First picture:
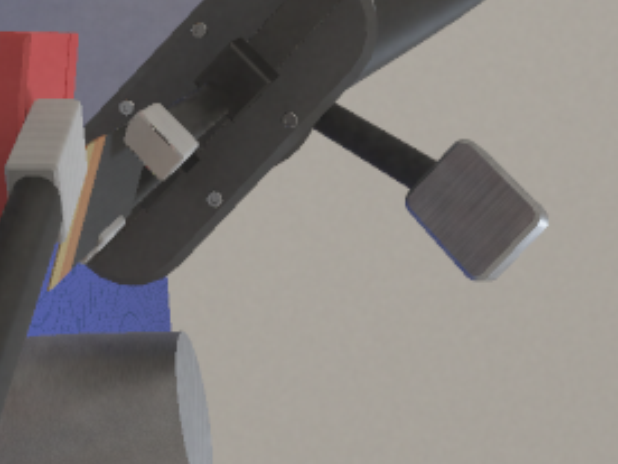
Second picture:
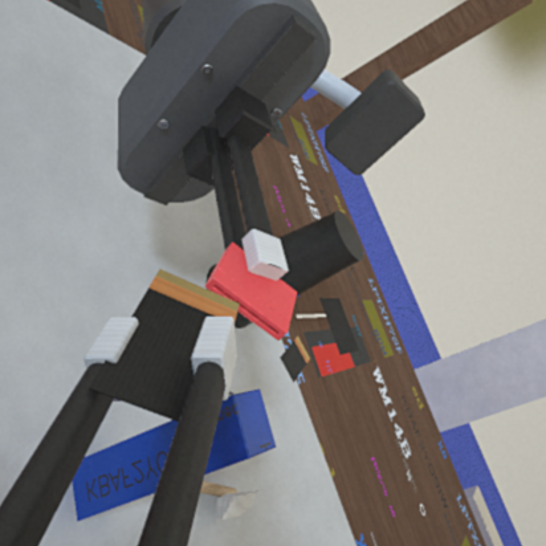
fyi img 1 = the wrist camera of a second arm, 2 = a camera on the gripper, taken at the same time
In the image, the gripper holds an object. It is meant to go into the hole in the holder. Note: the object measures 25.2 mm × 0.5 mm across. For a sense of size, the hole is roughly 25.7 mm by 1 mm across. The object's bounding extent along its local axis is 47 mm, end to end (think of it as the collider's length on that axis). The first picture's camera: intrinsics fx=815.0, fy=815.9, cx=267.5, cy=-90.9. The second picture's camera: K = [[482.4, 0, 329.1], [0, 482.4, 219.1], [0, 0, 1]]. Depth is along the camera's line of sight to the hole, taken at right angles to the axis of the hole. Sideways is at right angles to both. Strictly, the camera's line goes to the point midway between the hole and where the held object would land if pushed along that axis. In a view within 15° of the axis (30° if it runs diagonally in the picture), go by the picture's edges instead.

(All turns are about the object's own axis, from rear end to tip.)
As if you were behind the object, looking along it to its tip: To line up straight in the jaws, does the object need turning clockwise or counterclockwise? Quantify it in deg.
29° counterclockwise
